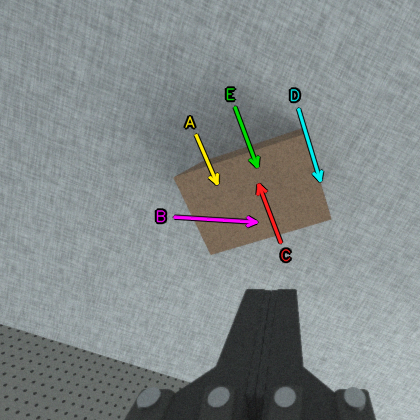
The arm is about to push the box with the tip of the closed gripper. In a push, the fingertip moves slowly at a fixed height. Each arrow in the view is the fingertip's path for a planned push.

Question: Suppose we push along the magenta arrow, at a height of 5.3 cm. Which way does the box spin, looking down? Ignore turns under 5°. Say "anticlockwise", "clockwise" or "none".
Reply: anticlockwise
